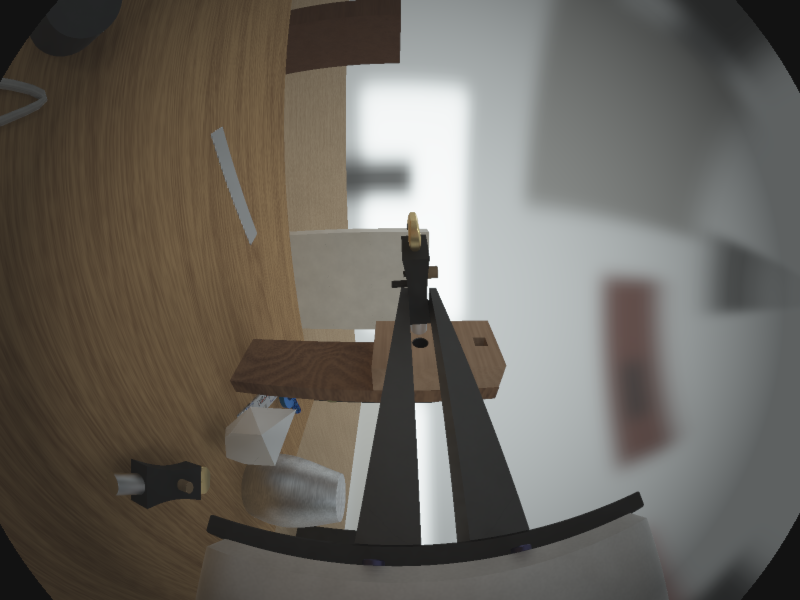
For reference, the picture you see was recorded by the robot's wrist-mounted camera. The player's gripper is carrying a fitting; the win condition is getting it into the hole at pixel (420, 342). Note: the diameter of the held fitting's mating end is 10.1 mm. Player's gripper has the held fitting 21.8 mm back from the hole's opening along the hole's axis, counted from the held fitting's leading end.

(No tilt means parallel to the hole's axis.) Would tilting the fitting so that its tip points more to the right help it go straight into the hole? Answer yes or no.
no

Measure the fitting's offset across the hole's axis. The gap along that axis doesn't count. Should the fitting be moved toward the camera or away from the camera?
away from the camera

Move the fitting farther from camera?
Yes

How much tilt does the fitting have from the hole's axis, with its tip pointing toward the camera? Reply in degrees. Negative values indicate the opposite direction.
-12

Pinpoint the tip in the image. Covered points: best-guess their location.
[419, 328]

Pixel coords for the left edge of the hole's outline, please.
[412, 342]

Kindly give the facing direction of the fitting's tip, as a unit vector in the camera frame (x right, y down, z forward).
[0.09, 0.71, 0.70]

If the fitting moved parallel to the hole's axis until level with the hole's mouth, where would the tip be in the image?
[417, 354]

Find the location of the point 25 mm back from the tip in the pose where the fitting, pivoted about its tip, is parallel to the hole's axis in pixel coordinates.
[420, 293]
